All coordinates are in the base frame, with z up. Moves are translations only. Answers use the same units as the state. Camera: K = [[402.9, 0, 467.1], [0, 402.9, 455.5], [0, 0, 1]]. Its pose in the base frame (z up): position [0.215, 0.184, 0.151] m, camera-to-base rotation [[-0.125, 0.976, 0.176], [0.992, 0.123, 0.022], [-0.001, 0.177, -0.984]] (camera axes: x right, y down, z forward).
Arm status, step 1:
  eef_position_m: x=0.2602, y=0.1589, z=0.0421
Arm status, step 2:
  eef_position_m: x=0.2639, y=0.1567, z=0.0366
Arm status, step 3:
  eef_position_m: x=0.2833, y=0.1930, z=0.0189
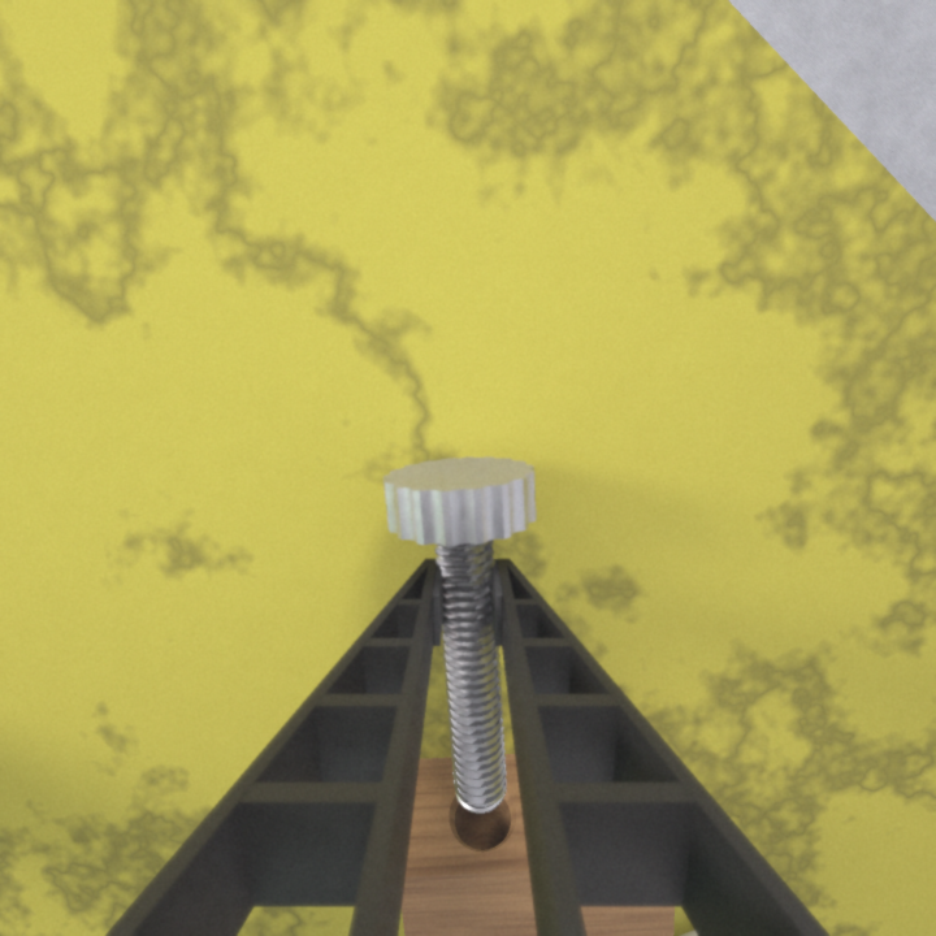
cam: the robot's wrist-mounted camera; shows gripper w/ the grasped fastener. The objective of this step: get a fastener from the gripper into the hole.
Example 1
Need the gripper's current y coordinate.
0.1930 m

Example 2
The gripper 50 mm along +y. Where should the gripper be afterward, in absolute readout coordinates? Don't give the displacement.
x=0.2833, y=0.2430, z=0.0189
